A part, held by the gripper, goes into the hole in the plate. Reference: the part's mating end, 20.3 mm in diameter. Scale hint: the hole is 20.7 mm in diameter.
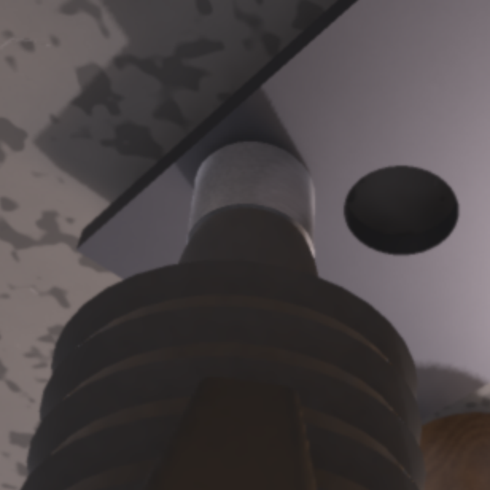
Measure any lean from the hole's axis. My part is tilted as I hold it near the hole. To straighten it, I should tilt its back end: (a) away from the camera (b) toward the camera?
a
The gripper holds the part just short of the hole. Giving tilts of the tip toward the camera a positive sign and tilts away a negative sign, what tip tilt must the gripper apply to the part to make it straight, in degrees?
+1.9°
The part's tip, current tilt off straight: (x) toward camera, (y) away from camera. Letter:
y
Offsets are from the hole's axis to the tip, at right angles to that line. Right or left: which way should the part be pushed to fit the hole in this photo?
It should be pushed to the right.
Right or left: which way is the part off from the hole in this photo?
It's off to the left.
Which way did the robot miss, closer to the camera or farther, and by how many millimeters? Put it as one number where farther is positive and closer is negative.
-3 mm
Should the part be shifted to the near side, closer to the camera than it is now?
No
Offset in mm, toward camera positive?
3 mm
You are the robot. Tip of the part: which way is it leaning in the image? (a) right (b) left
b
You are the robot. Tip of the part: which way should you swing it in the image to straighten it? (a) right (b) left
a
